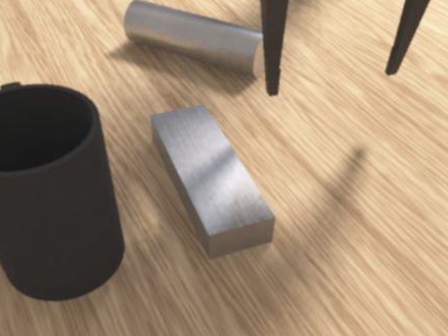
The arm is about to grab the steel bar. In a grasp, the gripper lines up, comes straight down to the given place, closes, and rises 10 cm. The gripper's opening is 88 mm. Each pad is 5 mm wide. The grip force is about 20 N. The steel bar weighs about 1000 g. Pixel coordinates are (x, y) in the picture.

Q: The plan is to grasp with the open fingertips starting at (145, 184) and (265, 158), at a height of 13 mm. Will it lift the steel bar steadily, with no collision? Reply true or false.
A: true
